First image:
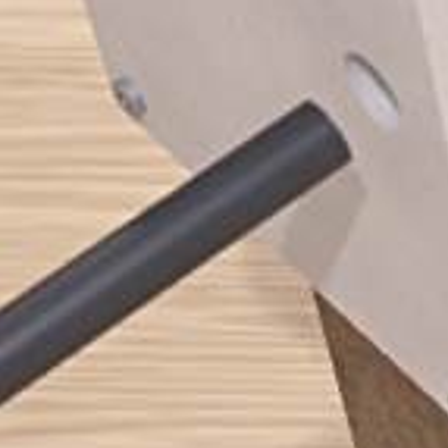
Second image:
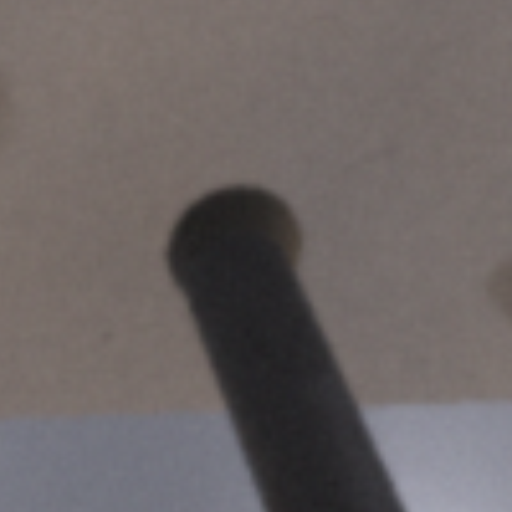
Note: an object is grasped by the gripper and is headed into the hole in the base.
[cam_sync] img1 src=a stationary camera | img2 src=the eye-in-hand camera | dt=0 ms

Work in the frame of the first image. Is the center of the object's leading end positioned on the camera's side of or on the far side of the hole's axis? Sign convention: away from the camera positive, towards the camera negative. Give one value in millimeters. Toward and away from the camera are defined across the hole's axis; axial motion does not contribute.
0.6
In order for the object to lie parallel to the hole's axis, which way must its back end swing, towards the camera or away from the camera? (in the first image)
Towards
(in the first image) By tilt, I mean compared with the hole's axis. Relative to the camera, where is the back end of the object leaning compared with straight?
Away from the camera
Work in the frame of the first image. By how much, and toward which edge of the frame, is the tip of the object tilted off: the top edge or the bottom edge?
3° toward the top edge
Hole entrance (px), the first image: x=373, y=93
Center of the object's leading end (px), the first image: x=328, y=130
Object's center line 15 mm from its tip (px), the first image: x=177, y=235
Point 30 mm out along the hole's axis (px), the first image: x=59, y=284
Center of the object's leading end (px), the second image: x=238, y=281
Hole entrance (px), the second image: x=234, y=249
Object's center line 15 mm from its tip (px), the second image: x=281, y=385
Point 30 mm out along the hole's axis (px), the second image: x=372, y=461
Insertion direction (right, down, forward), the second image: [-0.08, -0.41, 0.91]
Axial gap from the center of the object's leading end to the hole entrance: 4.8 mm
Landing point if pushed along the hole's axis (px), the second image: x=219, y=251
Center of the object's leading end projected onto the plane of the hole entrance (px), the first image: x=376, y=101
